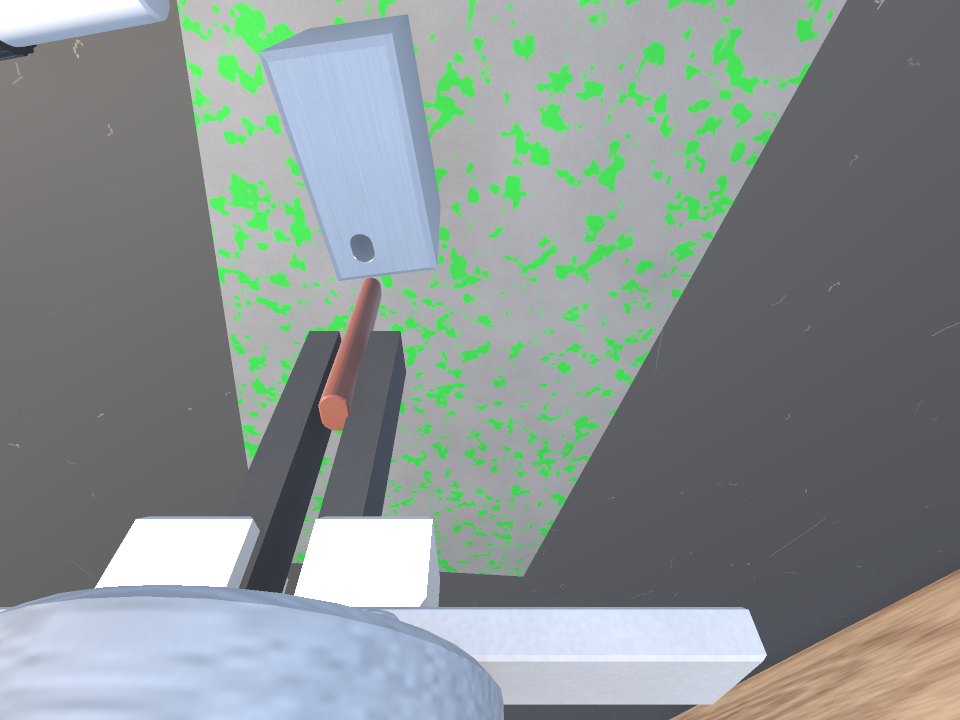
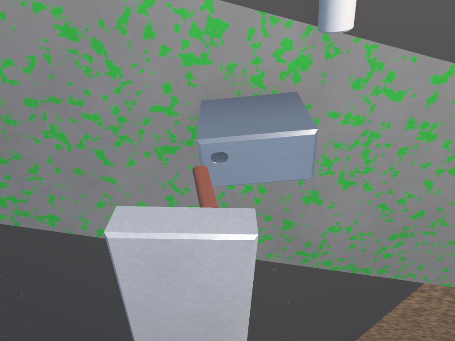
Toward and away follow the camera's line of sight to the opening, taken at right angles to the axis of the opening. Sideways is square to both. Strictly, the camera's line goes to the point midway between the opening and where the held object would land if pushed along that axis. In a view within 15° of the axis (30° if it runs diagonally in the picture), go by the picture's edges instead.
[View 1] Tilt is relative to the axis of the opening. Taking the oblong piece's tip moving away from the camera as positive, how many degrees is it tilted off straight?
12°

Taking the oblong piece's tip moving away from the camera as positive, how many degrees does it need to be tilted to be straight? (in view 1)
-12°

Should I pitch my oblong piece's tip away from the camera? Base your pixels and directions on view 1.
No.

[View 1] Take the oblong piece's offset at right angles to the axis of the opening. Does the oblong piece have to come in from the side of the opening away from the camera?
Yes

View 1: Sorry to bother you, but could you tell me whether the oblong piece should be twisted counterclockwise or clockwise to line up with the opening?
Counterclockwise

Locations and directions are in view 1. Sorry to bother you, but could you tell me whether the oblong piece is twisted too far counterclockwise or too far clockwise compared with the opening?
Clockwise

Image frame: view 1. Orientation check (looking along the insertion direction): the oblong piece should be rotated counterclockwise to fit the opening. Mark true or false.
True

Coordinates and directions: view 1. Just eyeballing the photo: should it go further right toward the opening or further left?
It should go further left.
